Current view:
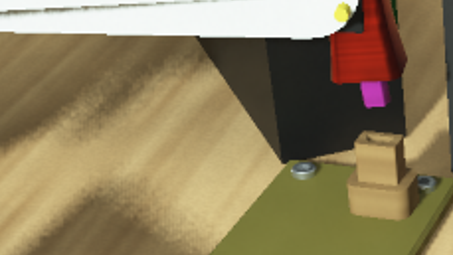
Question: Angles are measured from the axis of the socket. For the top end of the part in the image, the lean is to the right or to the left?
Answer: left
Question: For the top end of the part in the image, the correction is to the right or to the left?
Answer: right
